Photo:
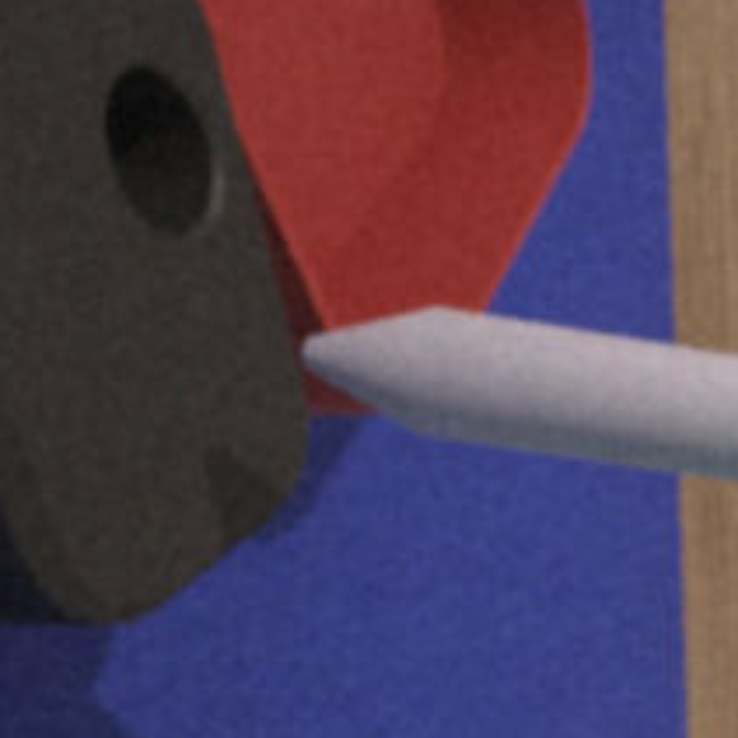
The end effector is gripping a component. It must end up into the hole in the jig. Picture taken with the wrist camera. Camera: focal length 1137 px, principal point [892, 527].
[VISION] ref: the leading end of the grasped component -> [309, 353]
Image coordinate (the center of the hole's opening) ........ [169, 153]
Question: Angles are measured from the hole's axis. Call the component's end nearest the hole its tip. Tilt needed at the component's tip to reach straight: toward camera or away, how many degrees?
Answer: Away, 8°
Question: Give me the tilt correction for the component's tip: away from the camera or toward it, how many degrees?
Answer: Away from the camera, 8°
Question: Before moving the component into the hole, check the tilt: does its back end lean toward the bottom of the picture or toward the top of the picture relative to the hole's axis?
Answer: Down
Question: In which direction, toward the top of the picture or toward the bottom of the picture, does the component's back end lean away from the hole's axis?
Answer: Down
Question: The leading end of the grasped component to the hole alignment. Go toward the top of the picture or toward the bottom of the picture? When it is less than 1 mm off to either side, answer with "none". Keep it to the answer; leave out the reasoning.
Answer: Up
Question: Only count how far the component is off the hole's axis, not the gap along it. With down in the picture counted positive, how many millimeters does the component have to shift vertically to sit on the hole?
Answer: -18.5 mm
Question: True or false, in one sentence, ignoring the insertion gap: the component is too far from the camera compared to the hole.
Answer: False, it is not too far from the camera.
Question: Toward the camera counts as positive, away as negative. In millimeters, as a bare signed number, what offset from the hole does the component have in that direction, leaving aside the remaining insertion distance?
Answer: 7.8
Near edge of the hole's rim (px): [112, 146]
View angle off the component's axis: 69°
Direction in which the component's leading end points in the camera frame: [-0.98, -0.14, -0.13]
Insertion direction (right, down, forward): [-1.00, 0.00, 0.05]
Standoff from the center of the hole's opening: 15.7 mm
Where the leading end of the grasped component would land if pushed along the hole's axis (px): [147, 355]
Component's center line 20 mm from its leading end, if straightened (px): [521, 350]
